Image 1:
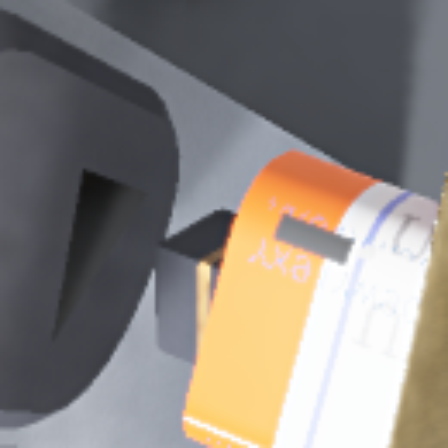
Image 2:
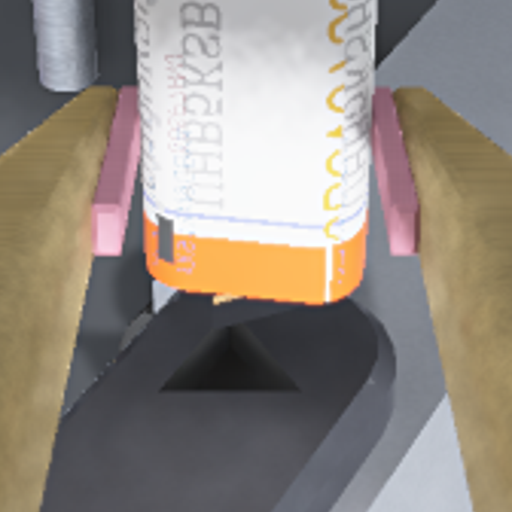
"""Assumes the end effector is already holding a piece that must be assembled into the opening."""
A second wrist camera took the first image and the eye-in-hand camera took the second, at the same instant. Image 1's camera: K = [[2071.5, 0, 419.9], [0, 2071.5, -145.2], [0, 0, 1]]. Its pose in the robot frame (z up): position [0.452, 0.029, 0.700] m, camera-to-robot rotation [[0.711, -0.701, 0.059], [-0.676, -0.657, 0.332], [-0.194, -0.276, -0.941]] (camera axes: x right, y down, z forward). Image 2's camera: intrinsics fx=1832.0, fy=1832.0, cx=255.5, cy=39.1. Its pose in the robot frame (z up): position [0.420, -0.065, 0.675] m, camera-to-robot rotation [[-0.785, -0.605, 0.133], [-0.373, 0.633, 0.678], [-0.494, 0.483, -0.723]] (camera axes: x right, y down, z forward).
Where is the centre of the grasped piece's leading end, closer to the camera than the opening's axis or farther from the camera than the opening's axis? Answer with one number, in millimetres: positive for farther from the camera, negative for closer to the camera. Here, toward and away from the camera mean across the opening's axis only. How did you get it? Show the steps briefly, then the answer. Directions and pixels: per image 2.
Image 2: leading end at [256, 296], opening at [230, 362]
Image 1: leading end at [176, 266], opening at [95, 235]
Let g be the gap along the axis, d the offset away from image 2's camera, and s the offset to the right in image 2
s ≈ 2.5 mm
In image 2 it looks 6.2 mm out along the axis: 0.72 g + 0.69 d - 0.01 s = 6.2
In image 1 it looks 6.1 mm out along the axis: 0.94 g + 0.3 d + 0.19 s = 6.1
Solving: g = 4.7 mm, d = 4.2 mm
Answer: 4.2
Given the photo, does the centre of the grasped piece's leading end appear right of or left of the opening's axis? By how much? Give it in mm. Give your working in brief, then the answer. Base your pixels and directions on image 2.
Leading end at [256, 296], opening at [230, 362]
Gap along the axis ≈ 4.7 mm
Pushed straight in, it lands at [256, 332]
Its miss has a component of 26.1 px right
Scale that way ≈ 10.36 px/mm
Offset = 26.1 / 10.36 = 2.5 mm
Answer: Right, 2.5 mm
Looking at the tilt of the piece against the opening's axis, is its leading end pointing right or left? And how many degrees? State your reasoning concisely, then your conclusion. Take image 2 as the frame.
Leading end at [256, 296]
30 mm back along its center line: [256, 36]
If it were straight, that would be at [256, 36]
The difference has a component of 0.0 px right
At about 11.49 px/mm, that's 0.0 / 11.49 = 0.0 mm
Its back end leans asin(0.0 / 30) = 0° that way
Answer: 0 deg
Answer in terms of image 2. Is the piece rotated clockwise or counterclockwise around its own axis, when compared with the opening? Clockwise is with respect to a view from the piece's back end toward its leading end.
Counterclockwise
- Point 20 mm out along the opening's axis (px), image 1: [360, 339]
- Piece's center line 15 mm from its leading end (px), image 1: [371, 343]
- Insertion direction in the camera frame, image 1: [-0.92, -0.29, 0.27]
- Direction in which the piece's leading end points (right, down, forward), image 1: [-0.92, -0.29, 0.27]
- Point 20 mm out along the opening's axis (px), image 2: [228, 198]
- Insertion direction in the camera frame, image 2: [0.00, 0.83, 0.56]
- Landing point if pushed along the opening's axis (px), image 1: [118, 243]
